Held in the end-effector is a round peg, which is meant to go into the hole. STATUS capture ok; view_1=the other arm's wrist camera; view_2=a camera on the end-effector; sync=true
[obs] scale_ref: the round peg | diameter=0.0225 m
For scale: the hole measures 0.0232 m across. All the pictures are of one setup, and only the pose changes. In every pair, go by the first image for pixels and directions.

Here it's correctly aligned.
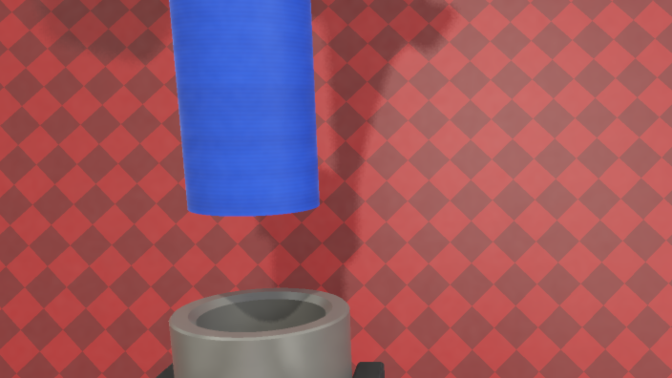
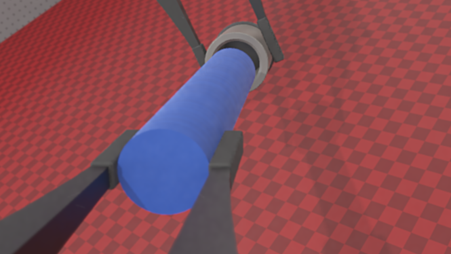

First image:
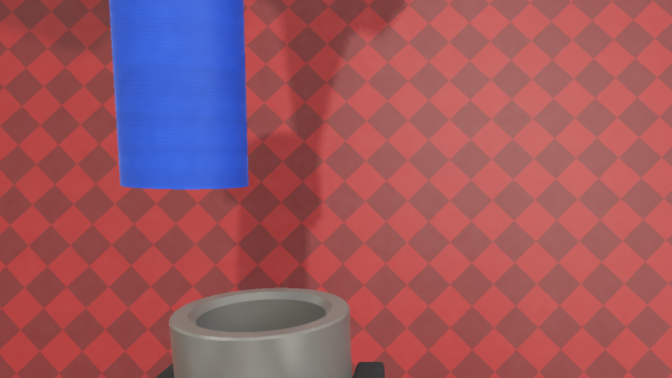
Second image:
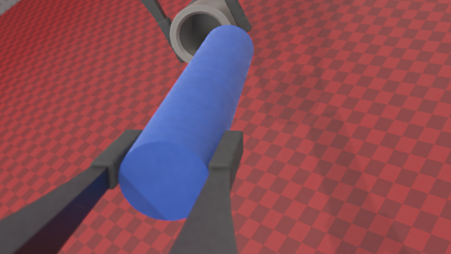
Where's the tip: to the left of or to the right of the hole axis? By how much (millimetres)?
Left, 12 mm
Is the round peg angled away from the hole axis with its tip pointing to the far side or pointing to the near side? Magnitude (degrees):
Near side, 3 deg
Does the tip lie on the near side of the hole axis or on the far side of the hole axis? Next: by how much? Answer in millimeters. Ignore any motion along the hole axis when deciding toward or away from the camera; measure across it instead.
Far side, 12 mm
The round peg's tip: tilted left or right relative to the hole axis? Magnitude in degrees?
Left, 2 deg
